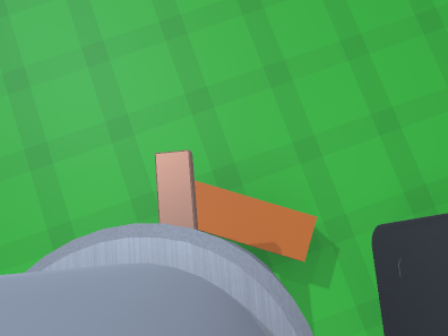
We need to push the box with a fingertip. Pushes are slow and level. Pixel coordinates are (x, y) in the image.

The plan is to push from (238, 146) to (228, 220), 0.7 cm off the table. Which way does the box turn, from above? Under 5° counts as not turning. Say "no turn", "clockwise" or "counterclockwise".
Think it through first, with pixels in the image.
In the image, it goes mostly down.
The center of mass is at (248, 222).
The push's line passes left of the center of mass.
Pushing down, left of the center of mass, turns it counterclockwise.
Answer: counterclockwise
